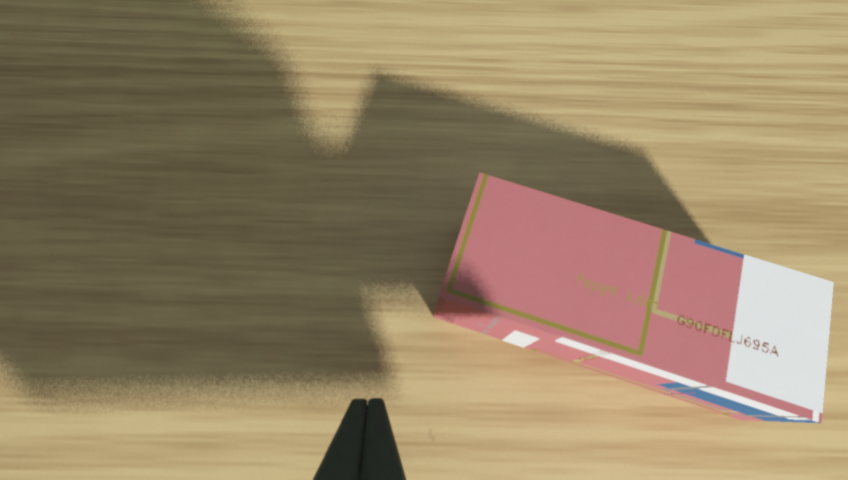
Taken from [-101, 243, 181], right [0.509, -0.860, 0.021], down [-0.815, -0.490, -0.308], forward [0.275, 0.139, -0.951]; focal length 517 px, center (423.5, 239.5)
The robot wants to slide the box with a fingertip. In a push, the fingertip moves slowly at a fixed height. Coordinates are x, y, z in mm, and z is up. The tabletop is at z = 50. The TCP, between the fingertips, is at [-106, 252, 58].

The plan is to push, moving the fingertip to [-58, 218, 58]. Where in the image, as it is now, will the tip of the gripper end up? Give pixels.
[595, 303]

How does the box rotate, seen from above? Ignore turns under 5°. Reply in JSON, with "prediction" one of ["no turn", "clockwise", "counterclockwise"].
{"prediction": "clockwise"}

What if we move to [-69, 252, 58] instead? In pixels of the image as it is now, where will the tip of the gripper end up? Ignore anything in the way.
[449, 270]

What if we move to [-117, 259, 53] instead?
[318, 431]
